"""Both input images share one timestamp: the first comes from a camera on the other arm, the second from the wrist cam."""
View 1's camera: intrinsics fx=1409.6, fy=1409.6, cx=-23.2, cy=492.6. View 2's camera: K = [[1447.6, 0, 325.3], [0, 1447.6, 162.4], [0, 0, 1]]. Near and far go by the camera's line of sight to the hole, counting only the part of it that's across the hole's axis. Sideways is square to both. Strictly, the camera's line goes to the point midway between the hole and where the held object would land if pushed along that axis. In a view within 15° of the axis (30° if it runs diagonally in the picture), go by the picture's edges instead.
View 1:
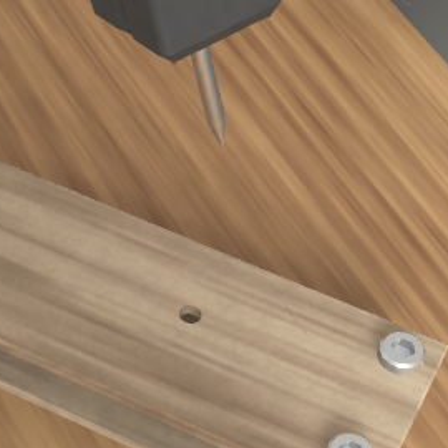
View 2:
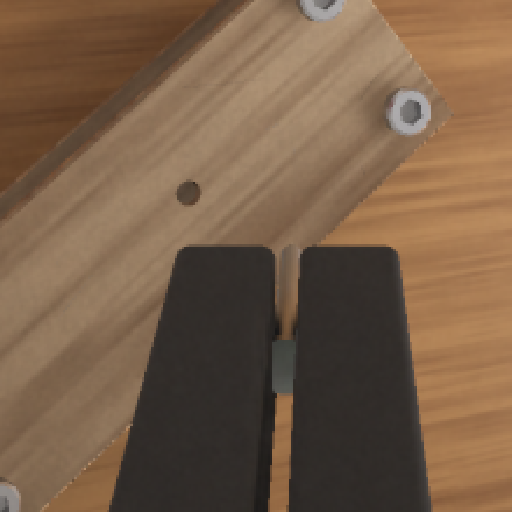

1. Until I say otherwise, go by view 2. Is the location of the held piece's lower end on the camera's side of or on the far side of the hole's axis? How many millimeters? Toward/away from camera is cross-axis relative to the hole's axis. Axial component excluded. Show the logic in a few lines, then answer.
View 2: tip at (292, 243), hole at (188, 193)
View 1: tip at (222, 146), hole at (190, 314)
Let g be the gap along the axis, d the offset away from view 2's camera, and s the offset downward in view 2
s ≈ 0.3 mm
In view 2 it looks 11.8 mm out along the axis: 0.35 g + 0.94 d = 11.8
In view 1 it looks 20.7 mm out along the axis: 0.62 g - 0.78 d - 0.11 s = 20.7
Solving: g = 33.5 mm, d = 0.1 mm
Final answer: 0.1 mm to the far side
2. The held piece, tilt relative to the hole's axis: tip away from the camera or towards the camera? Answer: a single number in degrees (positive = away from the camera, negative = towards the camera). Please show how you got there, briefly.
Tip at (292, 243)
20 mm back along its center line: (287, 325)
If it were straight, that would be at (377, 282)
The difference has a component of 53.8 px towards the camera
At about 9.93 px/mm, that's 53.8 / 9.93 = 5.4 mm
Its back end leans asin(5.4 / 20) = 16° that way, so its tip points away from the camera
Final answer: +16
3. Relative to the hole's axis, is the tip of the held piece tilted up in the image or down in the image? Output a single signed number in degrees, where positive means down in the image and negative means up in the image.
-20
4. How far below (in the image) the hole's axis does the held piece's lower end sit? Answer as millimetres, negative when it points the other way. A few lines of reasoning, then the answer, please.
Tip at (292, 243), hole at (188, 193)
Gap along the axis ≈ 33.6 mm
Pushed straight in, it lands at (189, 196)
Its miss has a component of 2.6 px down in the image
Scale that way ≈ 8.11 px/mm
Offset = 2.6 / 8.11 = 0.3 mm
Final answer: +0.3
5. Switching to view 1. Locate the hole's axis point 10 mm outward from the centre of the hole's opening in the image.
(199, 269)
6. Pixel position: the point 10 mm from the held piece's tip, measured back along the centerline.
(205, 72)
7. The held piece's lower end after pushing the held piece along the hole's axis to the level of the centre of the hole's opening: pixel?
(187, 315)
